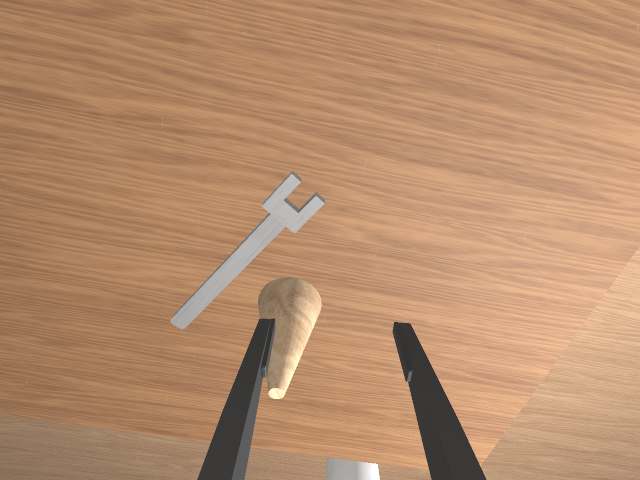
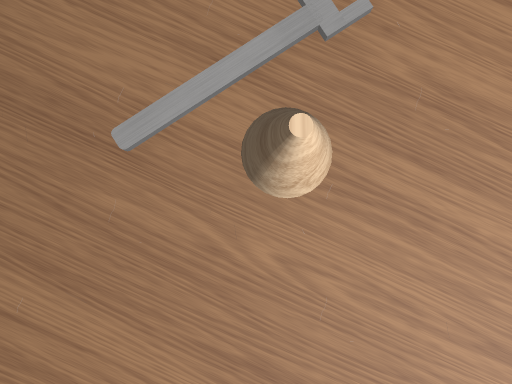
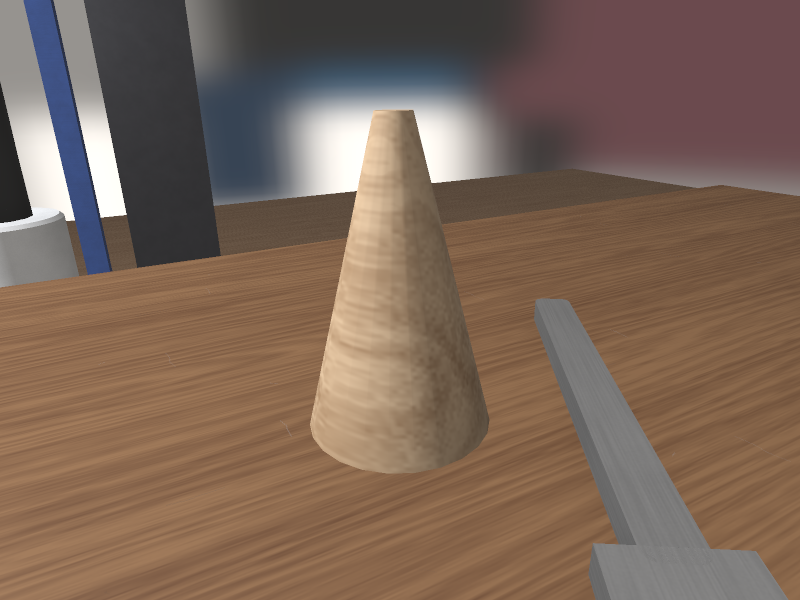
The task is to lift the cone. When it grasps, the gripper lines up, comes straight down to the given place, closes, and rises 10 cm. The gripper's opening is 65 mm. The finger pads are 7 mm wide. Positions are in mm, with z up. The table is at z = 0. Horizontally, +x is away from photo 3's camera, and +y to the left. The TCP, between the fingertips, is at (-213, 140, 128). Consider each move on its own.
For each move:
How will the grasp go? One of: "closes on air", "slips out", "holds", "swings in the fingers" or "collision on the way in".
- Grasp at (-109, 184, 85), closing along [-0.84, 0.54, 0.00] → closes on air
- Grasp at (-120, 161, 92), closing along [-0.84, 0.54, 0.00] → holds
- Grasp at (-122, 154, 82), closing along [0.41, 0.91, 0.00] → holds
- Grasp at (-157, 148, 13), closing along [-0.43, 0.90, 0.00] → closes on air
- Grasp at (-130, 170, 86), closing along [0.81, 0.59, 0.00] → slips out
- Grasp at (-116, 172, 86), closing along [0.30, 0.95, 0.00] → holds
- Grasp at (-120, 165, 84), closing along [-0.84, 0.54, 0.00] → holds
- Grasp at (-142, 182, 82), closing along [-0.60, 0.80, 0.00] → collision on the way in
